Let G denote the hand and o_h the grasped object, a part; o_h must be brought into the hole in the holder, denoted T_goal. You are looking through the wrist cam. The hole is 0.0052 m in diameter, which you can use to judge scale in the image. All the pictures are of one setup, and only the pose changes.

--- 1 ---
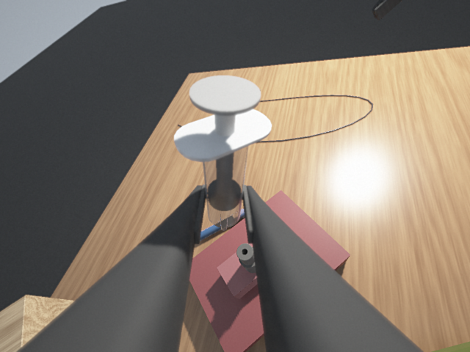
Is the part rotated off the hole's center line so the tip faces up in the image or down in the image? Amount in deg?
Down, 6 degrees
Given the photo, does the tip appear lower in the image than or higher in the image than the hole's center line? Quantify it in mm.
0 mm
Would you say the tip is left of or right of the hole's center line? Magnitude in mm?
Left, 2 mm
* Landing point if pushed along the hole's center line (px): [242, 252]

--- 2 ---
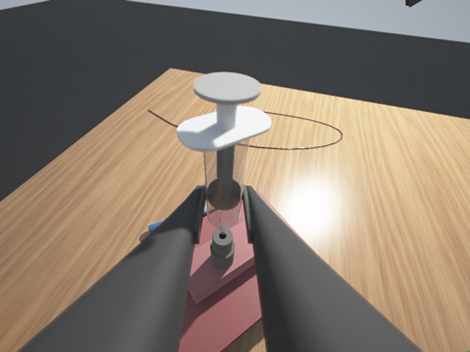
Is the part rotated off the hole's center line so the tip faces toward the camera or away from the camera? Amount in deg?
Toward, 3 degrees
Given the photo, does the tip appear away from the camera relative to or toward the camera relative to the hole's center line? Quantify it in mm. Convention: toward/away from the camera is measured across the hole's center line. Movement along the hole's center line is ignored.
Toward, 3 mm
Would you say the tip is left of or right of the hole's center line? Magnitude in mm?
0 mm
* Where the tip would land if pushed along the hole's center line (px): [223, 240]

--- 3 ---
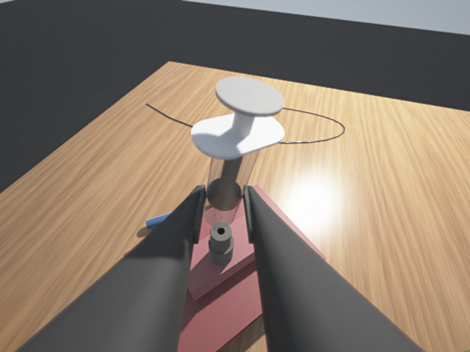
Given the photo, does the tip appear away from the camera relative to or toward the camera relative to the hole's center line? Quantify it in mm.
Toward, 1 mm
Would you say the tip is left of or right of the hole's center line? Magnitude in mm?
Left, 4 mm
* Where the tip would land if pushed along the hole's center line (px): [215, 232]

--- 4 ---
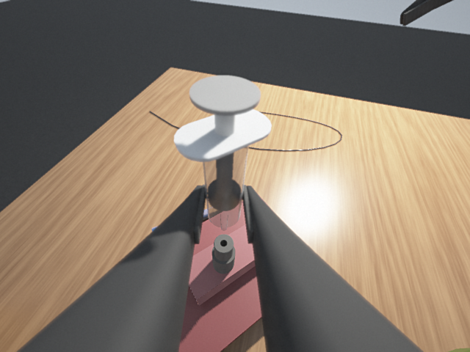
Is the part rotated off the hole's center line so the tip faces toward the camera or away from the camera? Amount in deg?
0 degrees
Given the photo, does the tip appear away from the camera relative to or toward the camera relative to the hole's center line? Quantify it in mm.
0 mm
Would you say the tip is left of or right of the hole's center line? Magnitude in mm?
0 mm
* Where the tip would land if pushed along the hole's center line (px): [223, 243]
